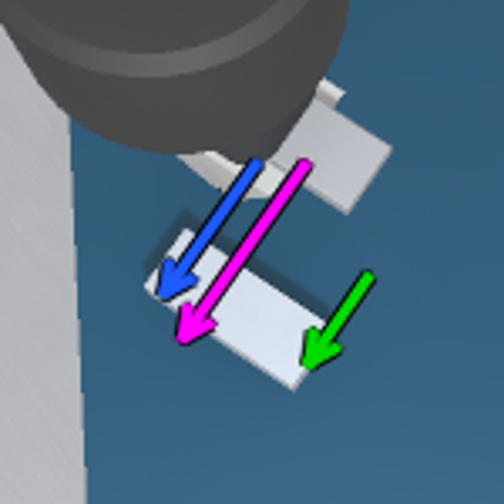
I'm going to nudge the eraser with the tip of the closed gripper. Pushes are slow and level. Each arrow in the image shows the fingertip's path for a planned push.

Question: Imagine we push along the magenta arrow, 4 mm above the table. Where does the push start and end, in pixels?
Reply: From (305, 164) to (183, 337)

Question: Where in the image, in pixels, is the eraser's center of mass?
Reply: (240, 310)

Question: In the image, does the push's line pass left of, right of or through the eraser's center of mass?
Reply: Left of it

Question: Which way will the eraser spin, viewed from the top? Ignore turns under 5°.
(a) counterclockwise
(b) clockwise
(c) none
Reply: a
